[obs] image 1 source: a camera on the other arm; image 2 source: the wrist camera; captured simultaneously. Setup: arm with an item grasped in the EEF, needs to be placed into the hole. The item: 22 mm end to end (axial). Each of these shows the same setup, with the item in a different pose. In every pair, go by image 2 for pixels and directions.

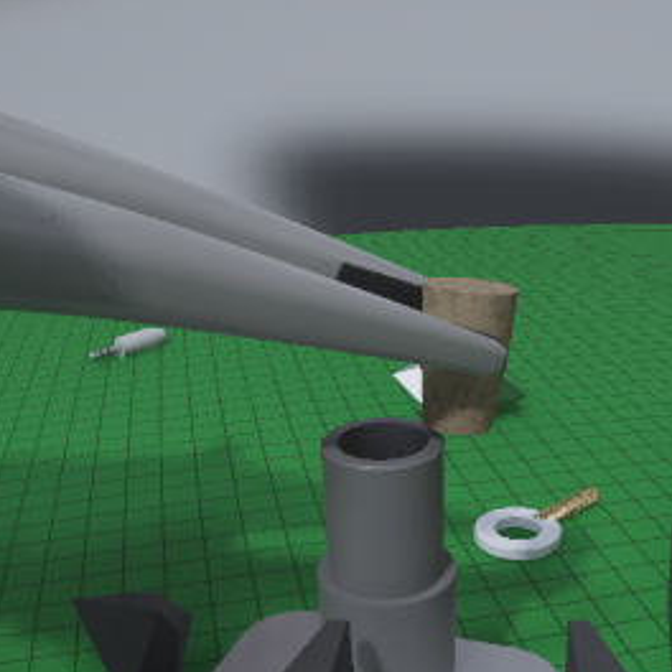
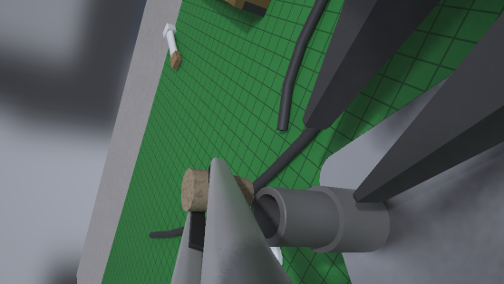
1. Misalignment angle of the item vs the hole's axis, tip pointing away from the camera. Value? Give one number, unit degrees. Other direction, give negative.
-7

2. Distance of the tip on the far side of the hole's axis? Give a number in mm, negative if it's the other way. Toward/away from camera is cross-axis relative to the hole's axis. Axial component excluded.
9.7

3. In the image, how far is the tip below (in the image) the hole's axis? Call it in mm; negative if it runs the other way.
-7.0

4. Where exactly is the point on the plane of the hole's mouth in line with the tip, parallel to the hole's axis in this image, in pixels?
[250, 194]

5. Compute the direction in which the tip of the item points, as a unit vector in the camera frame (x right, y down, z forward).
[0.93, 0.13, 0.33]

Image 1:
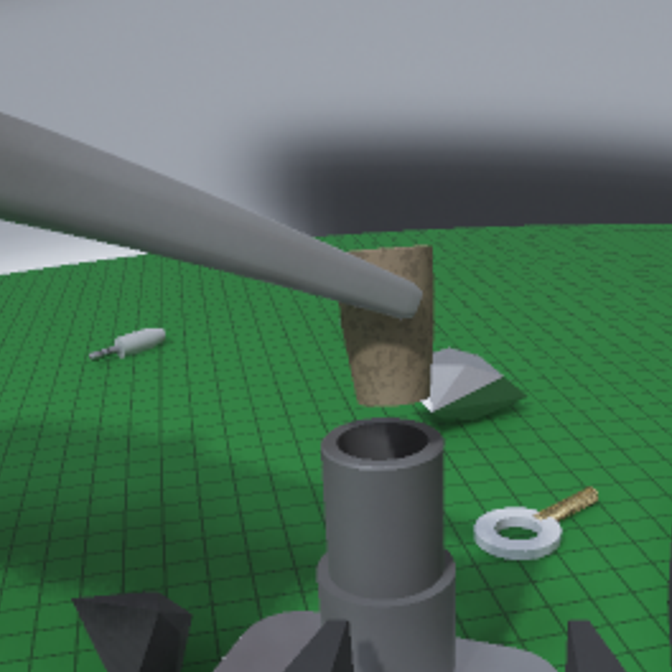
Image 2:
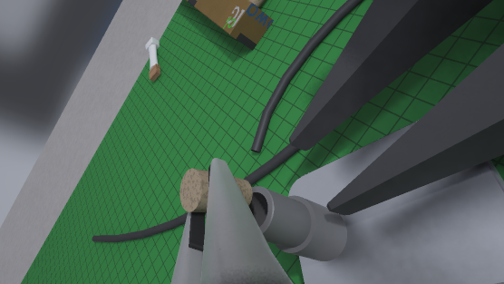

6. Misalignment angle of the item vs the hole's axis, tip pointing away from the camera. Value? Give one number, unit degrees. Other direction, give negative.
-4

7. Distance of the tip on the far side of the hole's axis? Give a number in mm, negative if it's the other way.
-0.9

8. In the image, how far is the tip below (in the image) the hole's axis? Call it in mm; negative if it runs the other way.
-4.5

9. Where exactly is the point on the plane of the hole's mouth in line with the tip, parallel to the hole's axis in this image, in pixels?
[258, 200]

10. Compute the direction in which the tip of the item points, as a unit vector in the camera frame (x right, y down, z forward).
[0.84, 0.17, 0.52]

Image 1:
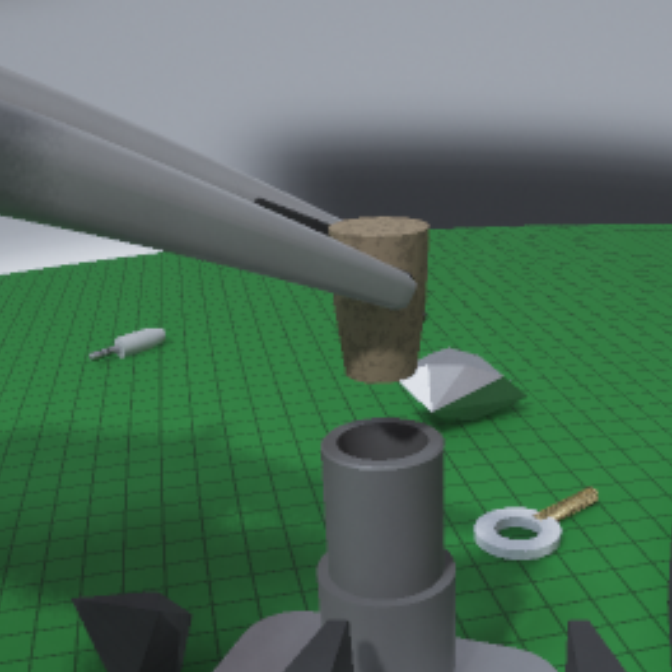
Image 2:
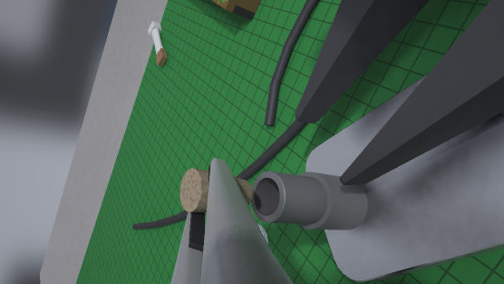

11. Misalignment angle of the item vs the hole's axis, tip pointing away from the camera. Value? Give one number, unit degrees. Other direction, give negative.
0

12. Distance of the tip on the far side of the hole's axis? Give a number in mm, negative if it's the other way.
0.0

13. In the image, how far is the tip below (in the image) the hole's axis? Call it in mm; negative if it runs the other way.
0.0

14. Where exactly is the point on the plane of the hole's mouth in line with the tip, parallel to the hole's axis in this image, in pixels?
[266, 196]

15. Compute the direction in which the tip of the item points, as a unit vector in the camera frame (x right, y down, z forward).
[0.84, 0.17, 0.52]

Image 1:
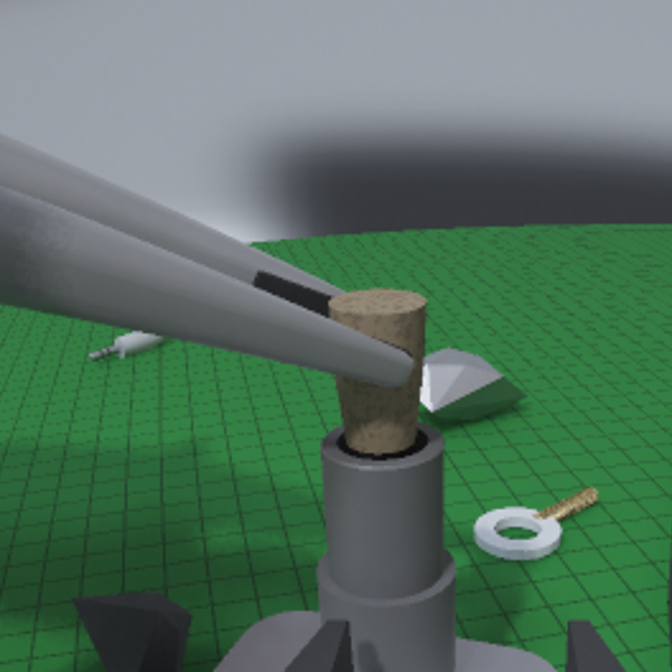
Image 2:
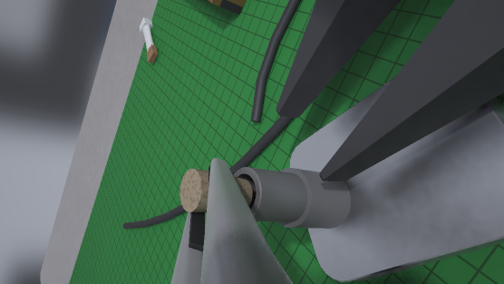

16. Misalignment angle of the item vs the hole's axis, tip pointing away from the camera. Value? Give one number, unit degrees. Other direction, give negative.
0

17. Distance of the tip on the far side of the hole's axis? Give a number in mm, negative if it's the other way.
-0.2

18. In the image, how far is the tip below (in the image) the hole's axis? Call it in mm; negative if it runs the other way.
0.2

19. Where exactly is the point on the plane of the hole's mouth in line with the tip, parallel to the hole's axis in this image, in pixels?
[243, 194]

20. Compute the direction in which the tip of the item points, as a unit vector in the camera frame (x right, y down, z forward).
[0.84, 0.16, 0.52]
